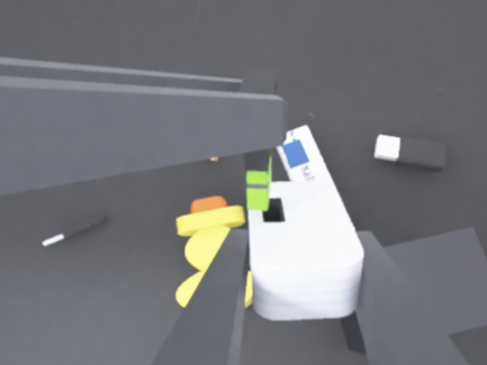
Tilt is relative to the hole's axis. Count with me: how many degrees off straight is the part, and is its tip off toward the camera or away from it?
8.0 degrees, away from the camera.
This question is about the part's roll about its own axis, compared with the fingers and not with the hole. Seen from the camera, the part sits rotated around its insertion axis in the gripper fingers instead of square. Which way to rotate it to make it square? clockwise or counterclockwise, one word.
counterclockwise
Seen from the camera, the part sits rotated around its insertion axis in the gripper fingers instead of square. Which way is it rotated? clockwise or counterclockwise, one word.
clockwise
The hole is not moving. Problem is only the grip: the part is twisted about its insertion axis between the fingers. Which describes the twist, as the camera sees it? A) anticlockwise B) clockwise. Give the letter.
B
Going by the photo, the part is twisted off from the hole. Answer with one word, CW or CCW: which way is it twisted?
CW
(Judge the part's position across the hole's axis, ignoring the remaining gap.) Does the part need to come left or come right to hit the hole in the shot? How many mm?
Right, 3.7 mm
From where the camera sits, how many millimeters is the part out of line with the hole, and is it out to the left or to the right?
3.7 mm, to the left
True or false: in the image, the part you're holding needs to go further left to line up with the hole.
False
